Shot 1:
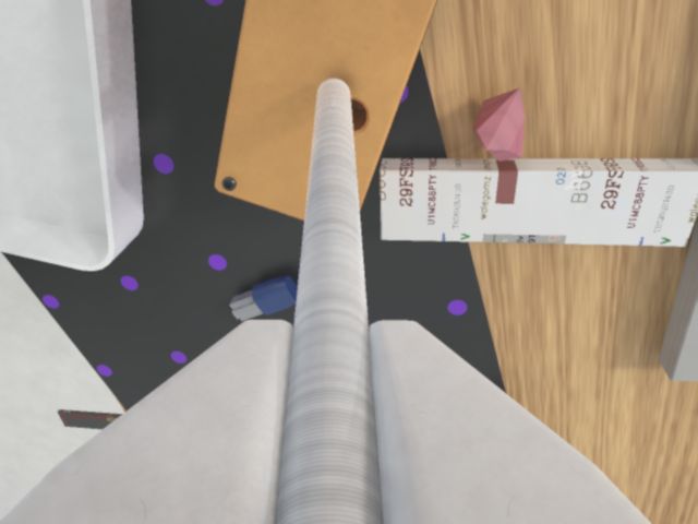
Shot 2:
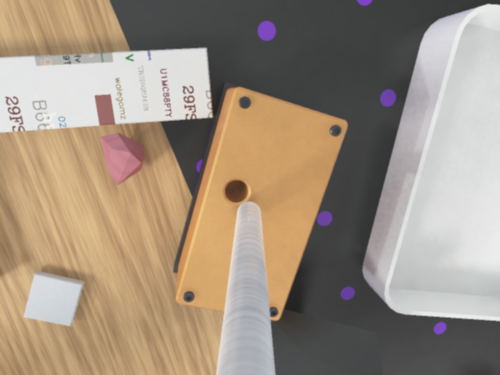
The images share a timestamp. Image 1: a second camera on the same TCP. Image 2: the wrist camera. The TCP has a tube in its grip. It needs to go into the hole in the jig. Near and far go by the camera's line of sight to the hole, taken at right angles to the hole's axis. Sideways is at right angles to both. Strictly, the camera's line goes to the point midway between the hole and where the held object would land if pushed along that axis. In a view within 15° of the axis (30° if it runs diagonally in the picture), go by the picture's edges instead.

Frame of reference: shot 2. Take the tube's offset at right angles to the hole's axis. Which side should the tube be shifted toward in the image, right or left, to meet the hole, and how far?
Left, 1 mm
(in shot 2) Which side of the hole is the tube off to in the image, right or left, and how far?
Right, 1 mm
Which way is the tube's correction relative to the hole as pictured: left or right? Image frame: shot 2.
Left
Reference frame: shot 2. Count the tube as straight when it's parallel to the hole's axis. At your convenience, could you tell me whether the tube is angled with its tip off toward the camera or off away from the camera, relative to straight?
Away
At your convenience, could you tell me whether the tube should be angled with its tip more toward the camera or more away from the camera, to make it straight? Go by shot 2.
Toward
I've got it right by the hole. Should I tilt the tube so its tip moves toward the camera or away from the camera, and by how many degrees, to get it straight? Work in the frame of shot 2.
Tip toward the camera, 5.3°
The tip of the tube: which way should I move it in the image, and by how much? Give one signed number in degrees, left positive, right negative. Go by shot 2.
7.4°
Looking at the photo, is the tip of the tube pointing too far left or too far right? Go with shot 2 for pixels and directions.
It's pointing too far right.
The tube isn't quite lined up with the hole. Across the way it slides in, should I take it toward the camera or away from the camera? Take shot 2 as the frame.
toward
